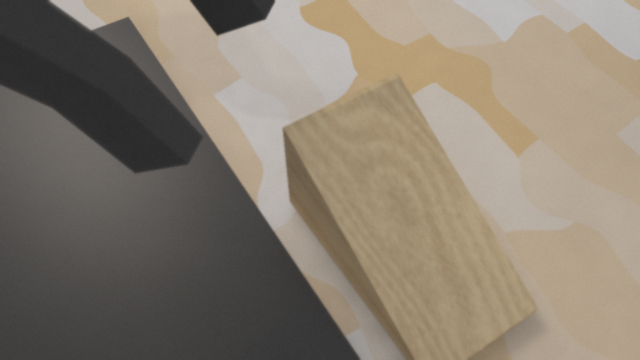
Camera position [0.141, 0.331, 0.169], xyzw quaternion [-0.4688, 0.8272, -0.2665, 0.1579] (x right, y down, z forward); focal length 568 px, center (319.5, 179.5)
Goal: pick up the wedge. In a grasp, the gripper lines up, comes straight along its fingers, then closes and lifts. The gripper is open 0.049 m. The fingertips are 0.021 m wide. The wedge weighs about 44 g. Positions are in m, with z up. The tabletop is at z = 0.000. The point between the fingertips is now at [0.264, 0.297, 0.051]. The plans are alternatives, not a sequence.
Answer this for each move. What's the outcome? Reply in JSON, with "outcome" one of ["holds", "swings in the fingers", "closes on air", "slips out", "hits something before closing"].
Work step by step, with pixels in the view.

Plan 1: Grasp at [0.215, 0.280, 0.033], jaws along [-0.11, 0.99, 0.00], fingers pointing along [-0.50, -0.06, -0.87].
Open fingertips: [277, 254] and [411, 167]
Their height above the table: 0.033 m
Way in: a finger hits the wedge at [407, 129].
Answer: {"outcome": "hits something before closing"}

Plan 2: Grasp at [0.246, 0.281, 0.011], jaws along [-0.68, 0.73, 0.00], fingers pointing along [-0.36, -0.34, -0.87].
Open fingertips: [270, 238] and [313, 127]
Their height above the table: 0.011 m
Way in: clear.
The fingers overlap it by 0.019 m from their tips.
They meet a corner or a slope.
That's too steep for friction to hold.
Answer: {"outcome": "slips out"}
